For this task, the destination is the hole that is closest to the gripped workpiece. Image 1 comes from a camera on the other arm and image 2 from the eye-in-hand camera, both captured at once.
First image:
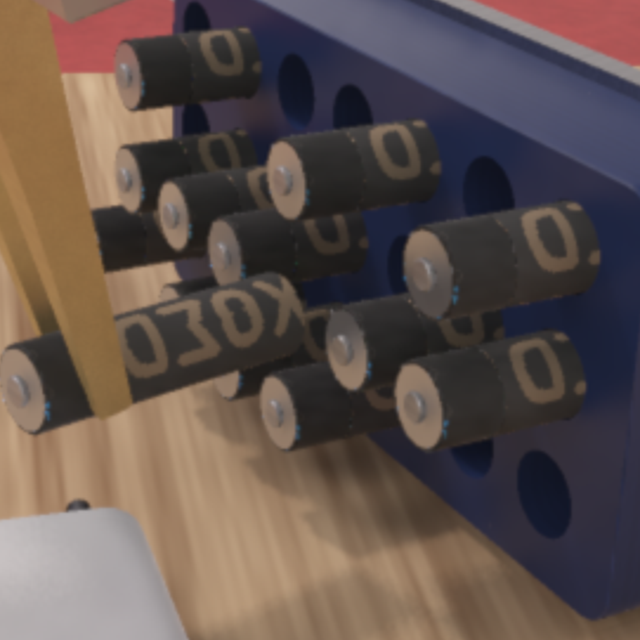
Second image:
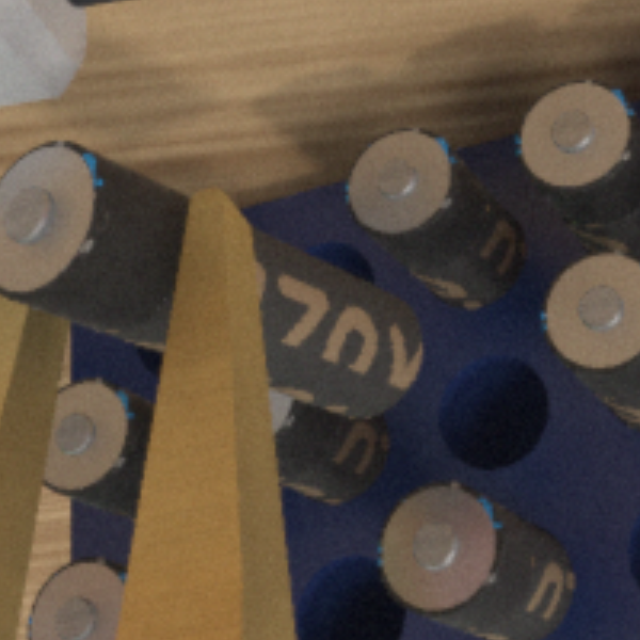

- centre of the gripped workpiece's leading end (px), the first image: [279, 313]
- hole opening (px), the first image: [409, 275]
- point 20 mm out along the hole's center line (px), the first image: [311, 294]
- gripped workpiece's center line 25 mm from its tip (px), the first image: [157, 349]
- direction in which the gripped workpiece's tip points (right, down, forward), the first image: [0.76, -0.21, 0.61]
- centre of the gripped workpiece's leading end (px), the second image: [369, 355]
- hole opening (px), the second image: [493, 411]
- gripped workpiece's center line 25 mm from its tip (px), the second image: [225, 296]
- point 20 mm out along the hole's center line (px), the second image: [436, 368]
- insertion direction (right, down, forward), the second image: [0.32, 0.37, 0.87]
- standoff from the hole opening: 28.7 mm
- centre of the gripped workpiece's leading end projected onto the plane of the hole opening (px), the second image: [460, 418]
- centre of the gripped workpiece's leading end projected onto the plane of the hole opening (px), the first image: [422, 285]
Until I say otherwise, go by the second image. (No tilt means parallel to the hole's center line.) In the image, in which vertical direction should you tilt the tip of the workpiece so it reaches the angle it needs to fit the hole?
Down
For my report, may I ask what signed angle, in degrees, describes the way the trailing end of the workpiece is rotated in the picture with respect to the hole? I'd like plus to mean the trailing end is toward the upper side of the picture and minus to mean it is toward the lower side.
-2°
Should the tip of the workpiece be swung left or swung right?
It should be swung left.
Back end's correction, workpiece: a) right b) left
a
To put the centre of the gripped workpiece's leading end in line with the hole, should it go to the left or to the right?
right
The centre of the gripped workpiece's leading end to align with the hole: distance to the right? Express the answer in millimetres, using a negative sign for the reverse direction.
+4.5
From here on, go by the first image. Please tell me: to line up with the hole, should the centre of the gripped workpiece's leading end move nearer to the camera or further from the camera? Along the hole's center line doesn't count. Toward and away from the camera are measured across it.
further
